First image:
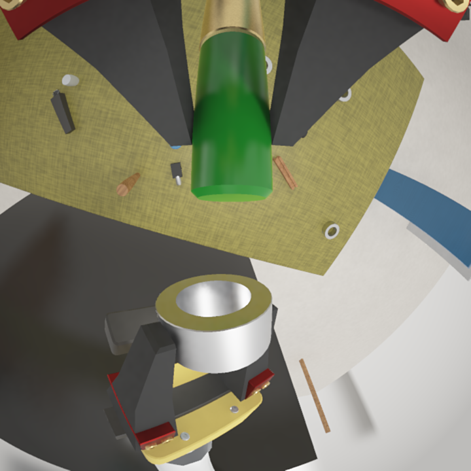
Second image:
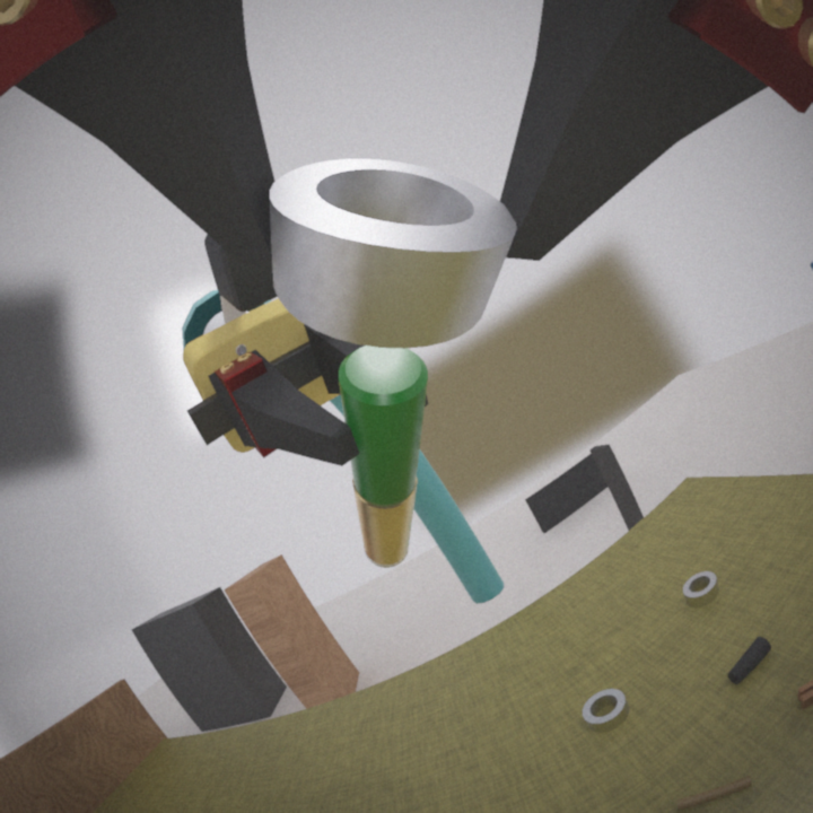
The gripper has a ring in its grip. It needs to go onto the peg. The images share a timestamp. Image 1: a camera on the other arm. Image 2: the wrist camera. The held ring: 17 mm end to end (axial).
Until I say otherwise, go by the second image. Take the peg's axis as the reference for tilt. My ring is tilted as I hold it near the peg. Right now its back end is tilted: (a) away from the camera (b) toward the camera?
b
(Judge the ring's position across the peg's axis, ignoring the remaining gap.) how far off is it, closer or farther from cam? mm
closer, 9.8 mm
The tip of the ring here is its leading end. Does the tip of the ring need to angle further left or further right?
Further right
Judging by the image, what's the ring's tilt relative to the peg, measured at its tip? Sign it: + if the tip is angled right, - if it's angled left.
-7°
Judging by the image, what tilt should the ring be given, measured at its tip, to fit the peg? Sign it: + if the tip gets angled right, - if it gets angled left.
7°
